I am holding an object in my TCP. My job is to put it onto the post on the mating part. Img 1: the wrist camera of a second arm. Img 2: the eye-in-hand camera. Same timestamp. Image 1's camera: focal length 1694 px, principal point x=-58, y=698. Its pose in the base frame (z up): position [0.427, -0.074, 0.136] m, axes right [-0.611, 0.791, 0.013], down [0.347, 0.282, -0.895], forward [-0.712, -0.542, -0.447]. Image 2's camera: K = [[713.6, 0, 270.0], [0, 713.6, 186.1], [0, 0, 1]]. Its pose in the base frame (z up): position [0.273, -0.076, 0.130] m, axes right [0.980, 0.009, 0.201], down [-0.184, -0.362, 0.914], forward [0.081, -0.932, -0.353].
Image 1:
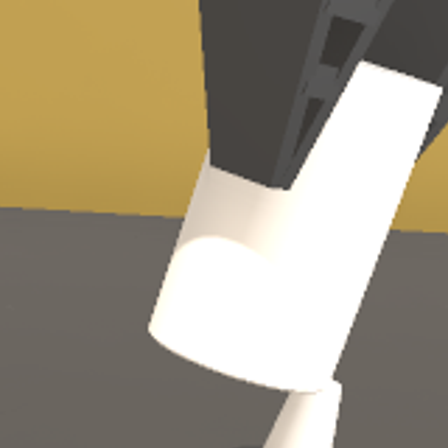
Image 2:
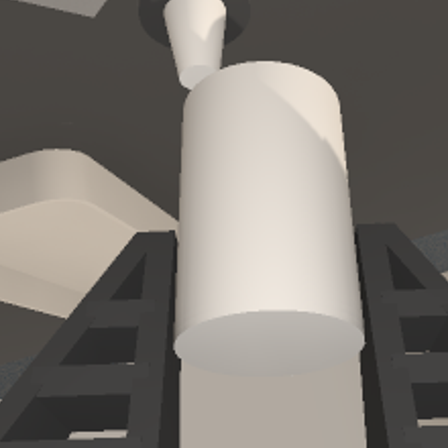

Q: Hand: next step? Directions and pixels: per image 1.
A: Tilt the object's rear end 3 deg left and 3 deg toward the camera, pivoting on its leading end. Move the object 8.4 mm right and 3.7 mm away from the camera. Then push it straight on.
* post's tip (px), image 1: x=320, y=381
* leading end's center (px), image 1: x=237, y=358
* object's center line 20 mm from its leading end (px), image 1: x=310, y=153
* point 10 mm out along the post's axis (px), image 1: x=352, y=282
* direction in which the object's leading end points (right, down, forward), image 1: [-0.27, 0.87, 0.42]
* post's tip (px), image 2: x=199, y=78
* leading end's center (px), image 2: x=261, y=112
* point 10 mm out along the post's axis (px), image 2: x=204, y=153
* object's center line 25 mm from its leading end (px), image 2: x=268, y=312
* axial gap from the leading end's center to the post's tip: 0.8 mm
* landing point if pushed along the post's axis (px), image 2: x=261, y=107
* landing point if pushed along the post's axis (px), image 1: x=234, y=366
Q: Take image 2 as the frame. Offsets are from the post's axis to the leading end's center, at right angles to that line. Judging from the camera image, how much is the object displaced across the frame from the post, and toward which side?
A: 6.7 mm toward the right
